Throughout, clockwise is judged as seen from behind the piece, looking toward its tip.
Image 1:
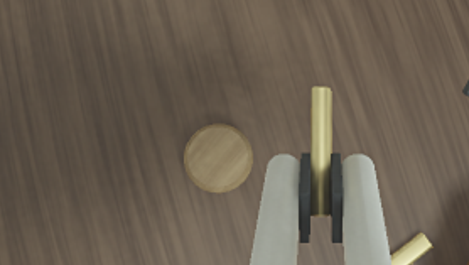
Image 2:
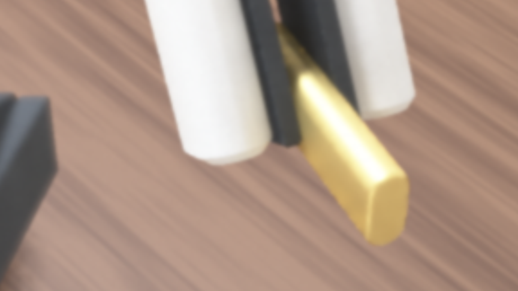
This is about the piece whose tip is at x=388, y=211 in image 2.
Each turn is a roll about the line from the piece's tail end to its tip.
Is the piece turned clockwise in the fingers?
No
